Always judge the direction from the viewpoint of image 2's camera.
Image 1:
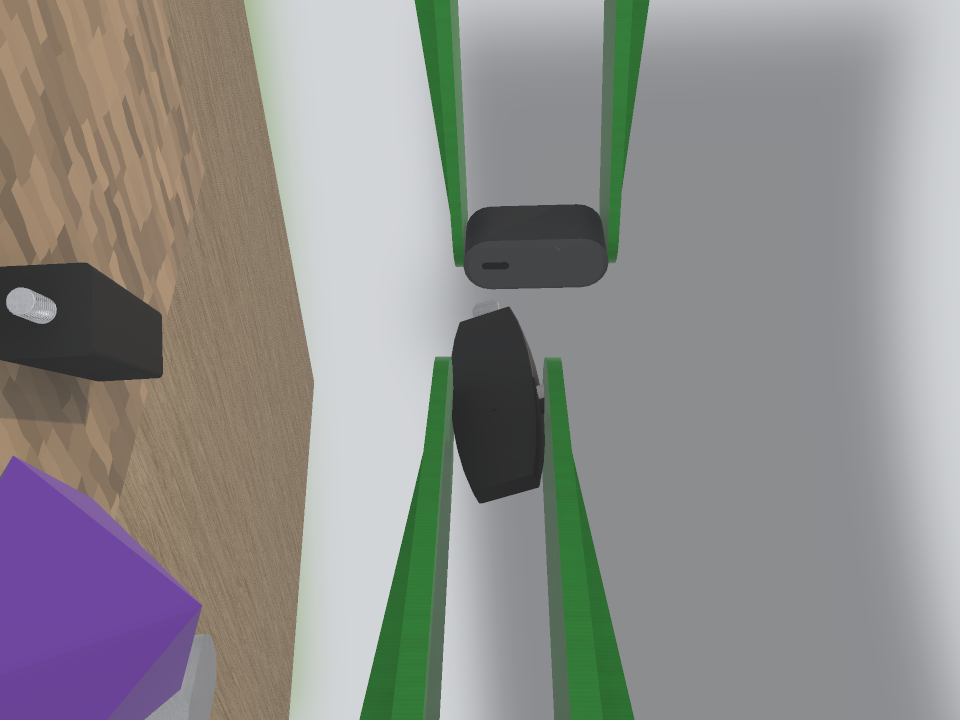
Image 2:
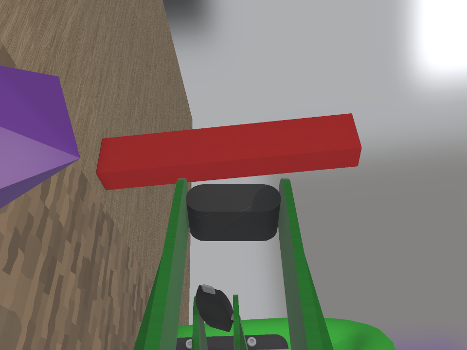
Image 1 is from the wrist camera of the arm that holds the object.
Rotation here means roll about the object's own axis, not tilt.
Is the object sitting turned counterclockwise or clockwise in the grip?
Clockwise
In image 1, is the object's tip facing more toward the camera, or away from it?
Away
